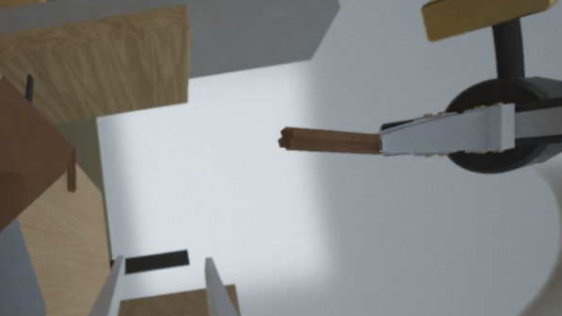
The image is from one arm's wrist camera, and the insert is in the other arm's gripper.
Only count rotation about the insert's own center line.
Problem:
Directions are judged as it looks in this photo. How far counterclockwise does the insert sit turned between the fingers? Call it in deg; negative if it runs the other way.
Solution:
22.5

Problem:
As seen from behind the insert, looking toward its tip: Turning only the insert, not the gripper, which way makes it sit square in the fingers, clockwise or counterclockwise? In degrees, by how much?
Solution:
22.5 degrees counterclockwise
